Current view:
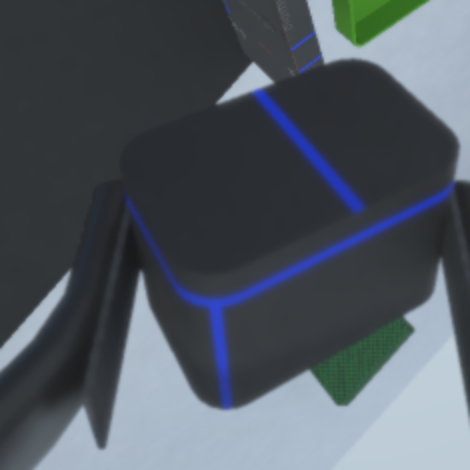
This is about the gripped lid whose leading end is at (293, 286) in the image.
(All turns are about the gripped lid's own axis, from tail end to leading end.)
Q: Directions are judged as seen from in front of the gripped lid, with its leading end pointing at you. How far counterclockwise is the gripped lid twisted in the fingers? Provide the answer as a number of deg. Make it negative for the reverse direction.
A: -31
